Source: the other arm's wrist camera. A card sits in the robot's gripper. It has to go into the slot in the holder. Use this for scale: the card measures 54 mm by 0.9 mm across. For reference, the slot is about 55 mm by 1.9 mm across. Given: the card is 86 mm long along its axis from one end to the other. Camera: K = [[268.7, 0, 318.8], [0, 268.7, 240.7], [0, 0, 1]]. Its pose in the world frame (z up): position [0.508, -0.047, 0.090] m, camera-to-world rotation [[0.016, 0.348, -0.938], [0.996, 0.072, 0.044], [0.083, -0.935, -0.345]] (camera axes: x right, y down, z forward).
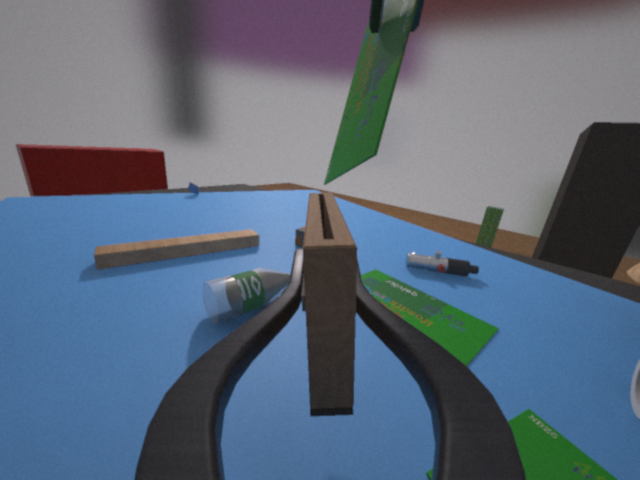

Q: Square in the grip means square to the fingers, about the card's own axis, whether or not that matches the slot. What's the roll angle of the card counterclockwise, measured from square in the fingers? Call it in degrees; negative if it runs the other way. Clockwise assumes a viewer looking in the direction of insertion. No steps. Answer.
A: +18
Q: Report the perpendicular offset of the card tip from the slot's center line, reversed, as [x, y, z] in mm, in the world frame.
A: [28.8, -8.3, 0.2]
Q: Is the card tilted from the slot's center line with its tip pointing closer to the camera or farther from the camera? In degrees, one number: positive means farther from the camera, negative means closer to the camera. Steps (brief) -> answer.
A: If it were straight, the card would be seen about 86° from end-on
It's seen about 106° from end-on
Its tail end leans 106 - 86 = 20° farther from the camera, so its tip points closer to the camera
Answer: -20
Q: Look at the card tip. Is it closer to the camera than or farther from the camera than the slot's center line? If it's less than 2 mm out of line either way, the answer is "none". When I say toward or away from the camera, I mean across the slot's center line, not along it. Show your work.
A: Tip at (343, 174), slot at (323, 208)
Gap along the axis ≈ 6.9 mm
Pushed straight in, it lands at (343, 192)
Its miss has a component of 15.2 px farther from the camera
Scale that way ≈ 0.52 px/mm
Offset = 15.2 / 0.52 = 29.2 mm
Answer: farther
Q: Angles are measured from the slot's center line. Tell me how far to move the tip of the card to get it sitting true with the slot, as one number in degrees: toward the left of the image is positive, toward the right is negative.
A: -15°
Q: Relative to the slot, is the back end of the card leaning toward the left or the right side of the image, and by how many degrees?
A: Toward the right side, 15 degrees
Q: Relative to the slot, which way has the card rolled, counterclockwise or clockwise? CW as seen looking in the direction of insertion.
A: counterclockwise
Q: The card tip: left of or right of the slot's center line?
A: right
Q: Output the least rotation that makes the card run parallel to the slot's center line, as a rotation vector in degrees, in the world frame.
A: [17, 18, 3]
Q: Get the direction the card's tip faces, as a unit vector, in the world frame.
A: [0.34, -0.19, -0.92]
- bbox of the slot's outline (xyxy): [318, 194, 334, 238]
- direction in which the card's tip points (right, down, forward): [-0.26, 0.96, -0.01]
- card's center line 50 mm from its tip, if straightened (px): (343, 8)
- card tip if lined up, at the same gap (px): (323, 183)
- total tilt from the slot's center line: 25°
